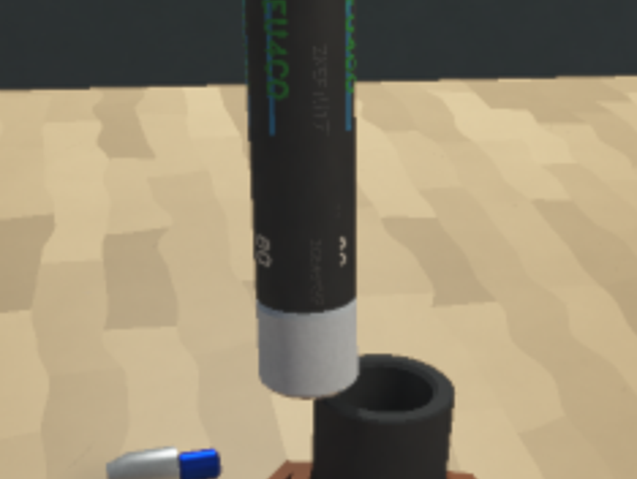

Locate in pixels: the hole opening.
(385, 385)
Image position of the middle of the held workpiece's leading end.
(308, 380)
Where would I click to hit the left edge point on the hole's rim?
(336, 382)
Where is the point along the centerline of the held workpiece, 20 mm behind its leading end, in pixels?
(305, 247)
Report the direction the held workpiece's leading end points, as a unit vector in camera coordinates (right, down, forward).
[-0.01, 0.92, 0.39]
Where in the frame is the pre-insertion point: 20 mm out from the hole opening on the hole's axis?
(394, 260)
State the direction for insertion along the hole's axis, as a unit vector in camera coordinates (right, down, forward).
[-0.07, 0.90, 0.42]
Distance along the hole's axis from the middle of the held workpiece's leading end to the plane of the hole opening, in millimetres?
2.6 mm
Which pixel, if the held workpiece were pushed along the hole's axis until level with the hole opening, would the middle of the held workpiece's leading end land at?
(308, 396)
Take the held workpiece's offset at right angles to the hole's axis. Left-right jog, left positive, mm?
-11.1 mm
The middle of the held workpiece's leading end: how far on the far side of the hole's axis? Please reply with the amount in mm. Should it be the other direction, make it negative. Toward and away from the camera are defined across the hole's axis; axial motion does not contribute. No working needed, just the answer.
-4.4
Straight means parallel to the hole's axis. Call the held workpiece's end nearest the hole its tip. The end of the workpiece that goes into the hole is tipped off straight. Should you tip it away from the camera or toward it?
away
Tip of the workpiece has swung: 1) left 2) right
2
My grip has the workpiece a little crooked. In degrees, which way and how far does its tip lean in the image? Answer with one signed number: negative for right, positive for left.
-3°
